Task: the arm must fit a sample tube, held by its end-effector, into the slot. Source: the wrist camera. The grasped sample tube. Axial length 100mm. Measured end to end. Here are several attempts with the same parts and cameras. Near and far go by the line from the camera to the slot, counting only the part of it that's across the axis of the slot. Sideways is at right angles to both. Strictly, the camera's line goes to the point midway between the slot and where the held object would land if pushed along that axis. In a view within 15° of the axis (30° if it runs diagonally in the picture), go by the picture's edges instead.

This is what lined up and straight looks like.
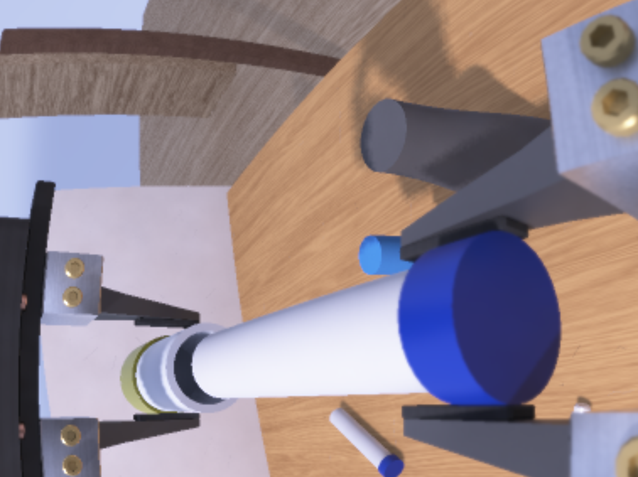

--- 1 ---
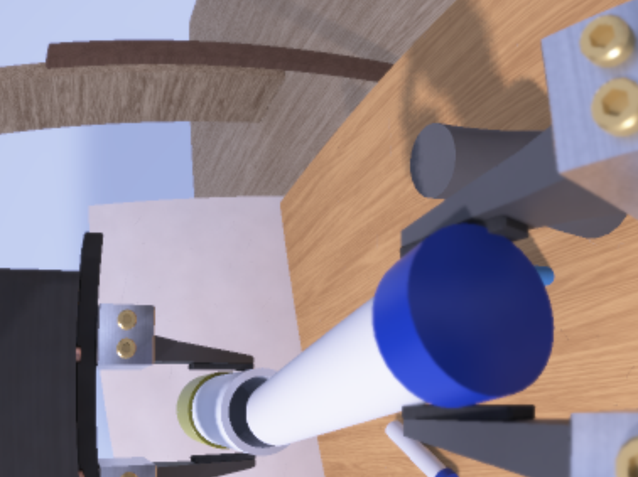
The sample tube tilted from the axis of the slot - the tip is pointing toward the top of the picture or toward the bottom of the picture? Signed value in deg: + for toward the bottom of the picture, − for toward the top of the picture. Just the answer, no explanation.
+8.2

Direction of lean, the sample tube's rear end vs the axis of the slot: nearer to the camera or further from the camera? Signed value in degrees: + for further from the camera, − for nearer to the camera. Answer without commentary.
-6.0

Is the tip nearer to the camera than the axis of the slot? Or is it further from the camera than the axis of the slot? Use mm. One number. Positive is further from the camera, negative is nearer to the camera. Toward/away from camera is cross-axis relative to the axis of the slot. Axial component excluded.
+0.7

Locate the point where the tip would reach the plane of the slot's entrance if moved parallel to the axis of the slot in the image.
(265, 413)

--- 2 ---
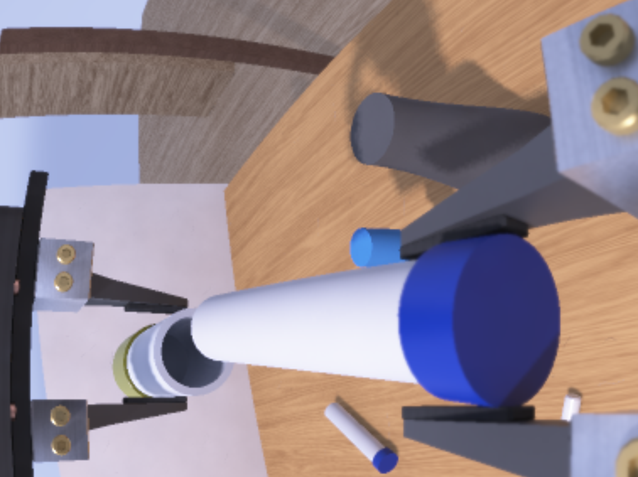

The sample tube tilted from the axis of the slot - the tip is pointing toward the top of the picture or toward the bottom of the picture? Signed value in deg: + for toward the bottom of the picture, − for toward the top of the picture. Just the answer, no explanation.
-6.1

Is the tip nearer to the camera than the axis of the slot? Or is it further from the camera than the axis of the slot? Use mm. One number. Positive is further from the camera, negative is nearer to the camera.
+3.7

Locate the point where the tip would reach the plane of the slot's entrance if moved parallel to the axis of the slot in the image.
(201, 334)

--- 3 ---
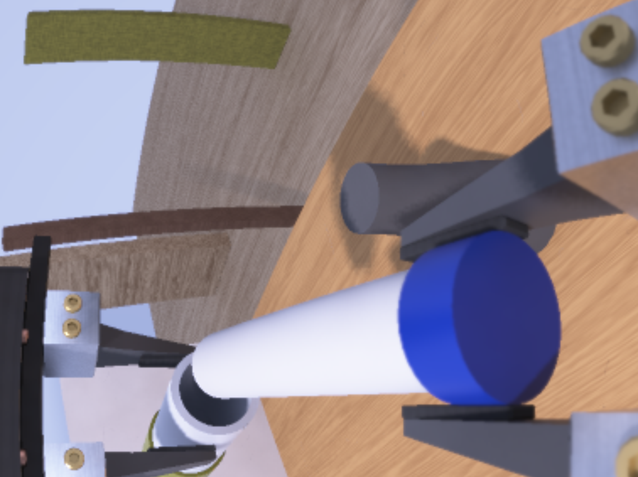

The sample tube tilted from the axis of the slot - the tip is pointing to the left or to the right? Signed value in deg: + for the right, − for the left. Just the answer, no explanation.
-10.4

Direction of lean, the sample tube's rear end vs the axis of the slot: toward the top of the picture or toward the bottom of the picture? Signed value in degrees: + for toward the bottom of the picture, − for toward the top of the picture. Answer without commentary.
+18.3

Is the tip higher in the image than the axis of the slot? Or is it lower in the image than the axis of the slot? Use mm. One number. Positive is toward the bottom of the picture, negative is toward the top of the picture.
-4.2

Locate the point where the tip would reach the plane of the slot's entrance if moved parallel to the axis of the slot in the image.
(215, 376)

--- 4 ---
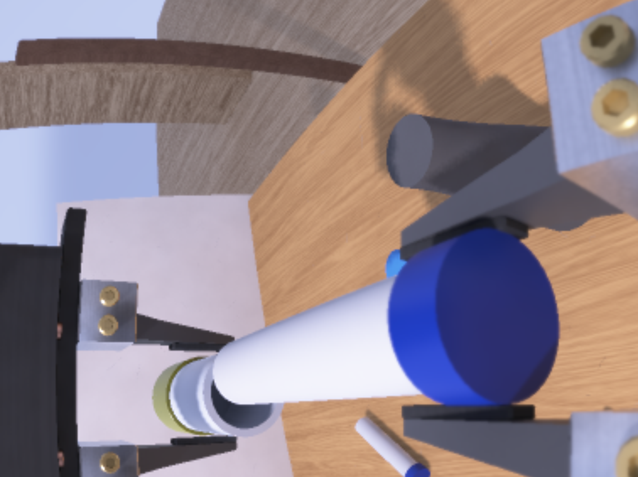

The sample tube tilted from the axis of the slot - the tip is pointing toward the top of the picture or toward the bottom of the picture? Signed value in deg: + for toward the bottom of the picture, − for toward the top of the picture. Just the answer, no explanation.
+0.9

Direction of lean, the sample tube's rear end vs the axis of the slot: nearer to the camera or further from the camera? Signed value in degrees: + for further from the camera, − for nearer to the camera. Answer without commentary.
-2.2

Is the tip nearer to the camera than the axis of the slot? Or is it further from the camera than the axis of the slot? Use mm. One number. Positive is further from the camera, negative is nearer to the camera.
-3.2

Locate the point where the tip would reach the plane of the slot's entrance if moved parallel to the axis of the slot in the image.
(233, 373)

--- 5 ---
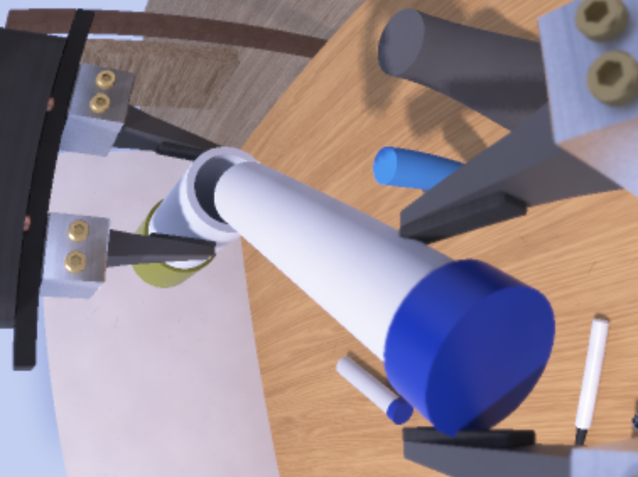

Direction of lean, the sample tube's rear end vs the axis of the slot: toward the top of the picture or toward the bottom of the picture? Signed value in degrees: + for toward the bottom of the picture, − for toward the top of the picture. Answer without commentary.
+31.8

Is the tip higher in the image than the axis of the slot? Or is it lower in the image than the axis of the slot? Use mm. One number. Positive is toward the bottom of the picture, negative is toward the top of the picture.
+4.3

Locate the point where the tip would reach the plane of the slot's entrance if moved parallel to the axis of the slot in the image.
(234, 203)

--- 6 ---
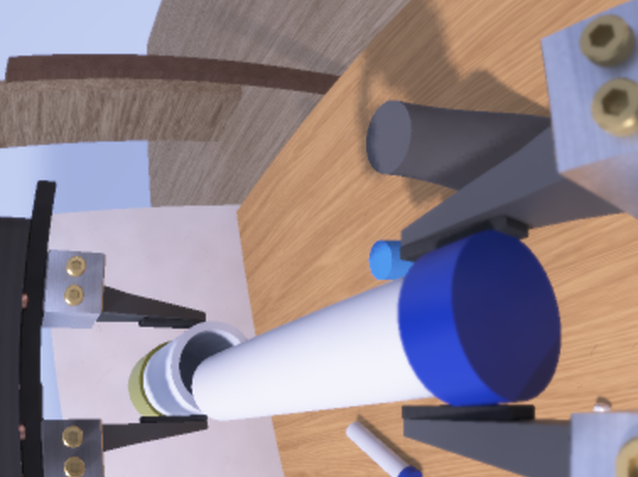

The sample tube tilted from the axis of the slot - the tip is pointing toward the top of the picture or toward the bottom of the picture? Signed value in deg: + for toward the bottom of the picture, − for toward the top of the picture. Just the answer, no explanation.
+0.4

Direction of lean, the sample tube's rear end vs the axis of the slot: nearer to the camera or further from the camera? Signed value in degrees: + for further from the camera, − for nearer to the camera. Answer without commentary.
+2.1

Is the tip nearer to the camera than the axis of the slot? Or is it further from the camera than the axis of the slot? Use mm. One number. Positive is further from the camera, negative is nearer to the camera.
-1.9

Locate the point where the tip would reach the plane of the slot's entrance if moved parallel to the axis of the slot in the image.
(215, 389)
